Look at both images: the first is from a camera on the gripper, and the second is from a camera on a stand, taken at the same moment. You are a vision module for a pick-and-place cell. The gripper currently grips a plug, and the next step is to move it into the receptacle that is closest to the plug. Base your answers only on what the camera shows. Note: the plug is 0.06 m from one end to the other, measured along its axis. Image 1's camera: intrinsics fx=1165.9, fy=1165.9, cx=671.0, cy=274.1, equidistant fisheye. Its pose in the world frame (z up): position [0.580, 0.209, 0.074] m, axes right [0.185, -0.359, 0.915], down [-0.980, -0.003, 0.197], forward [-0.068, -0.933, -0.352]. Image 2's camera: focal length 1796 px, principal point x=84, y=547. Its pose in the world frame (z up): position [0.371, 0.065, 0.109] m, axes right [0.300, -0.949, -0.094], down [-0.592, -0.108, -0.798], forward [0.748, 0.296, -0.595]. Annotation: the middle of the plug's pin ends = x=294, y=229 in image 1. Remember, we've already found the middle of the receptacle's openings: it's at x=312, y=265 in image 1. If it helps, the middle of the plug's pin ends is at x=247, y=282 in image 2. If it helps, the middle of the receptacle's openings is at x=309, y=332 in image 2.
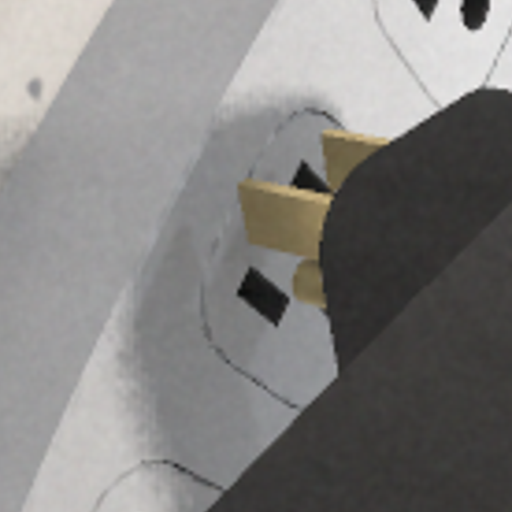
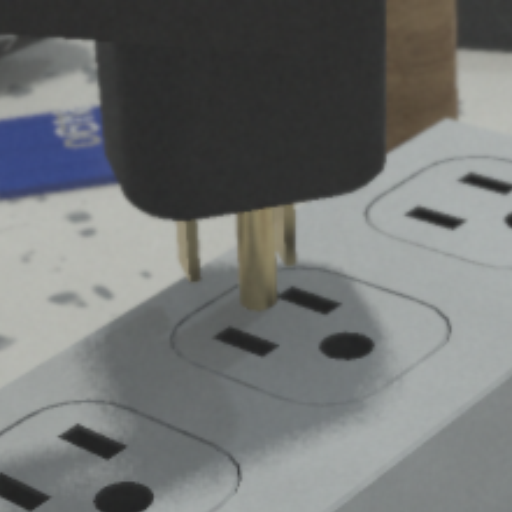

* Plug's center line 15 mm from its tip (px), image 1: x=413, y=257
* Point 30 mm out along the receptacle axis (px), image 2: x=304, y=108
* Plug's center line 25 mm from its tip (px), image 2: x=238, y=98
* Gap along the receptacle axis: 4.0 mm
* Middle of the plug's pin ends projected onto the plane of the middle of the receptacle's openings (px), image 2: x=248, y=309
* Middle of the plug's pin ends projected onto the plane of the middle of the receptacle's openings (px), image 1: x=265, y=222

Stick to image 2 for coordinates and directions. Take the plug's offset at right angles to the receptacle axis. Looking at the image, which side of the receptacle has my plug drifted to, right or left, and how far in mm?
Left, 7.6 mm

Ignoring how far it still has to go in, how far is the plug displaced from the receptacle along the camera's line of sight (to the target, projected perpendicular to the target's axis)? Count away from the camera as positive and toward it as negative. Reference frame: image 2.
+6.4 mm

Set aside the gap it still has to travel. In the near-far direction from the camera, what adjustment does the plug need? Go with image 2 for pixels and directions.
Move it nearer the camera.

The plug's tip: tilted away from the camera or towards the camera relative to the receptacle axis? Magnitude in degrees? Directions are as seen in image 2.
0°

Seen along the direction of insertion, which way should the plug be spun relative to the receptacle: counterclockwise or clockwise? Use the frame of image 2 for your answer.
It should be spun counterclockwise.

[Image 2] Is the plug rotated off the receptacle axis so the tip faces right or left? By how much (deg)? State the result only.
0°

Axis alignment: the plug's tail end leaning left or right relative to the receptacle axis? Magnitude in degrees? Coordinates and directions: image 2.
0°
